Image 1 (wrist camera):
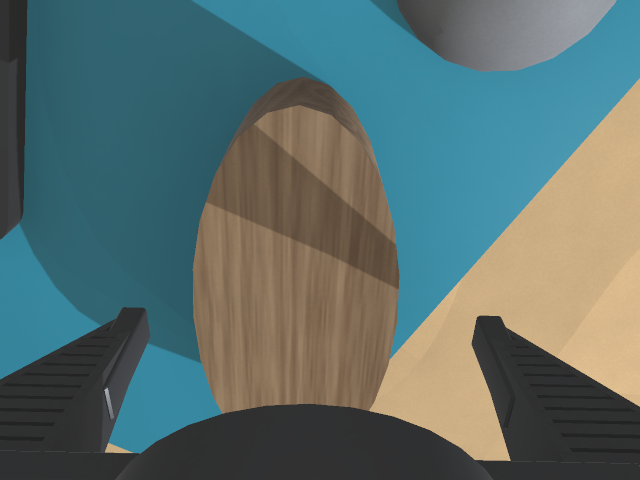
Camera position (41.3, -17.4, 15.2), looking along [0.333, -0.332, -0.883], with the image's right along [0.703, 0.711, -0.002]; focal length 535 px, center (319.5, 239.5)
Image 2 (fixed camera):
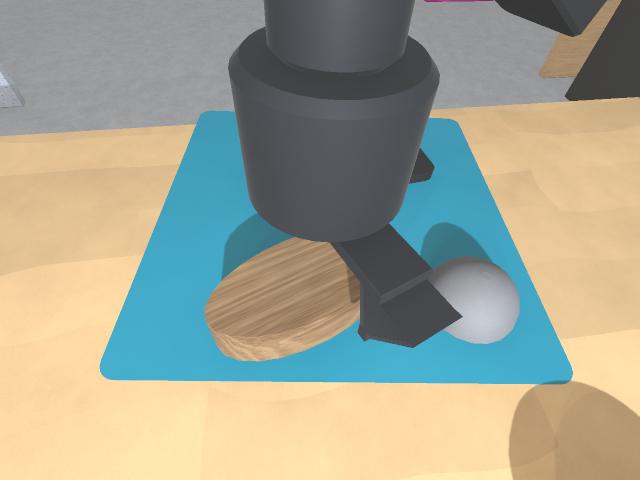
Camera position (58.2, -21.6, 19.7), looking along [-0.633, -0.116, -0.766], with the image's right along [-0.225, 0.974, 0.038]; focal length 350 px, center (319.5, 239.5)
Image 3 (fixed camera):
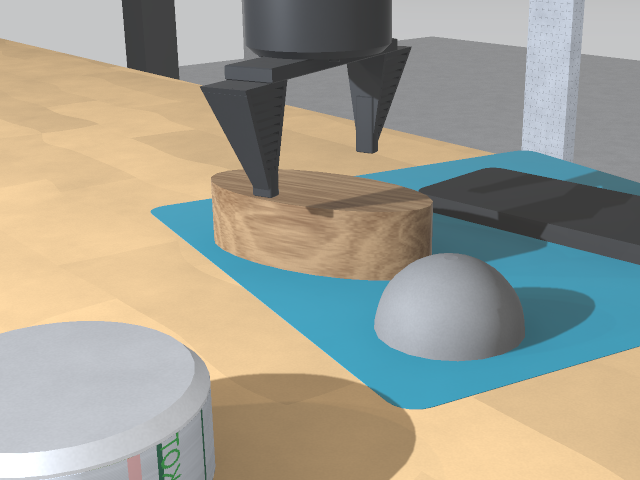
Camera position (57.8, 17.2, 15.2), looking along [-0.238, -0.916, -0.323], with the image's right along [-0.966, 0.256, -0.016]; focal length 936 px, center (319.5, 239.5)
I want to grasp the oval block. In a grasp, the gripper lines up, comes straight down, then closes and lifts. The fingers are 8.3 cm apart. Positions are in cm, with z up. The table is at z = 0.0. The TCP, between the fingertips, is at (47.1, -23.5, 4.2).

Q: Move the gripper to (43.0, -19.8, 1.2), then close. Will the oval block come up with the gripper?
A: No.

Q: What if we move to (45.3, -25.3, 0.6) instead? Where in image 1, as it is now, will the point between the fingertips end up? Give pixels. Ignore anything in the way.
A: (232, 257)

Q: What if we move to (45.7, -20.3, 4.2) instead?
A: (367, 211)

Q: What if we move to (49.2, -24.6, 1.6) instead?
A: (332, 334)

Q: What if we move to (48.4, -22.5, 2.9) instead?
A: (368, 305)
